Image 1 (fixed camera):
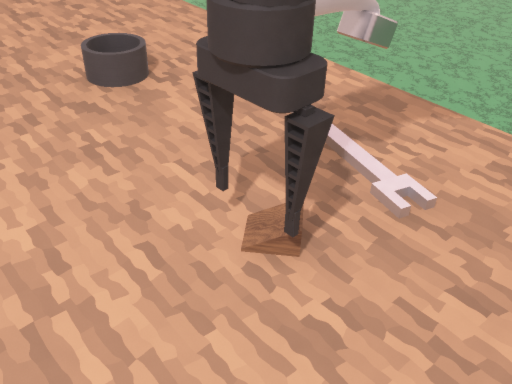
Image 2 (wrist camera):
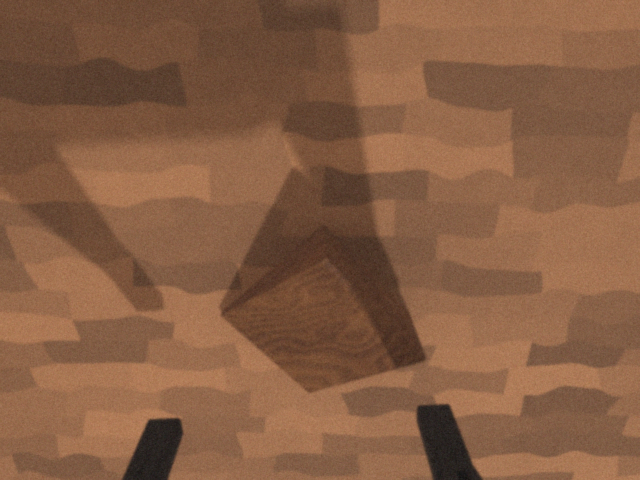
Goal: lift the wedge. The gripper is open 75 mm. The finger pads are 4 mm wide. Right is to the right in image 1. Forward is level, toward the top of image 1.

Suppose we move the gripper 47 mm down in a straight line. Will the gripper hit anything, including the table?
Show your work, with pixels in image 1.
Path of the gripper's tip: (254, 209) to (253, 249)
Height above the table: 37 mm to -10 mm
After 38 mm, a finger hits the table at (281, 265).
Answer: Yes.
